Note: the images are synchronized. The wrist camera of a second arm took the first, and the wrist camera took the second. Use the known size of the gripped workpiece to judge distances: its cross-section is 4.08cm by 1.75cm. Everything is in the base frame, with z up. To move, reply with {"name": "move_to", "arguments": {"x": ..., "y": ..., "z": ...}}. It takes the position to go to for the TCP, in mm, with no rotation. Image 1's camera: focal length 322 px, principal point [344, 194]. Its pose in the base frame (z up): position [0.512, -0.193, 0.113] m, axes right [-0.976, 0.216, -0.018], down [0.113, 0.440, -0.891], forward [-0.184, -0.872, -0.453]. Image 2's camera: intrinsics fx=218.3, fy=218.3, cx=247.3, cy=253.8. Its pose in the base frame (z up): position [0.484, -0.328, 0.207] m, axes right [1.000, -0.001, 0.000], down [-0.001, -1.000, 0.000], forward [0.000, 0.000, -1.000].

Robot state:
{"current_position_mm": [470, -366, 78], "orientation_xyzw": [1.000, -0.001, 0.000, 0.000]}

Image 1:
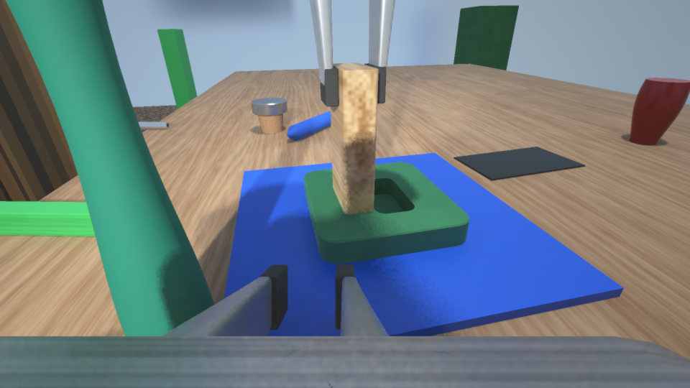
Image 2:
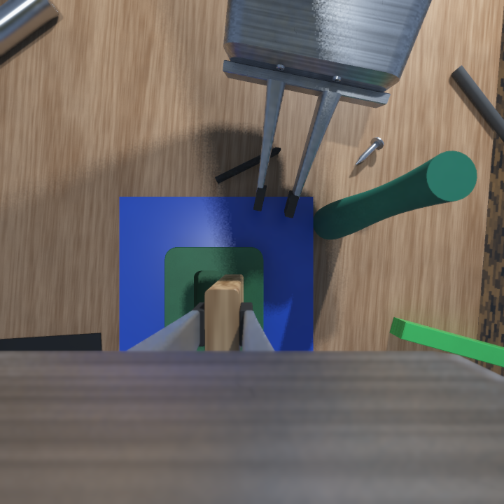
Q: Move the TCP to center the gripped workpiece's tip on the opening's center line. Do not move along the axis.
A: {"name": "move_to", "arguments": {"x": 448, "y": -366, "z": 78}}
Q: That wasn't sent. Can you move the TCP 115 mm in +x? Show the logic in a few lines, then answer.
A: Now at [470, -366, 78]
Move by [115, 0, 0]
x: 470 + 115 = 585
y: -366 + 0 = -366
z: 78 + 0 = 78
So: {"name": "move_to", "arguments": {"x": 585, "y": -366, "z": 78}}
